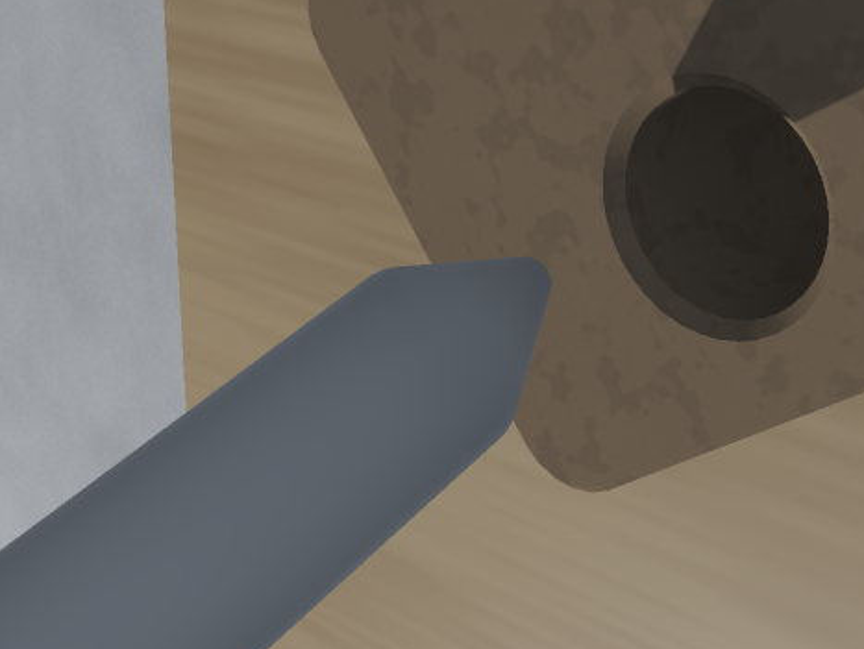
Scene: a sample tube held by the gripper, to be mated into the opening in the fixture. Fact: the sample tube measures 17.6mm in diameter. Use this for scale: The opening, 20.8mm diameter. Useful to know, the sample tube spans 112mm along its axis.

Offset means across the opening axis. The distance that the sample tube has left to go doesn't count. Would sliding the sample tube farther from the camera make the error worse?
Yes
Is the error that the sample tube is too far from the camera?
Yes
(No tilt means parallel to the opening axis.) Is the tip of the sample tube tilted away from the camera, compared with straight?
Yes
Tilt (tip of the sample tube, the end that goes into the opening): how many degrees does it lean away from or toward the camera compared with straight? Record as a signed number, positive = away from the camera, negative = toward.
3°
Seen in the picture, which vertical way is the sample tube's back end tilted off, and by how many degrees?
Down, 9°
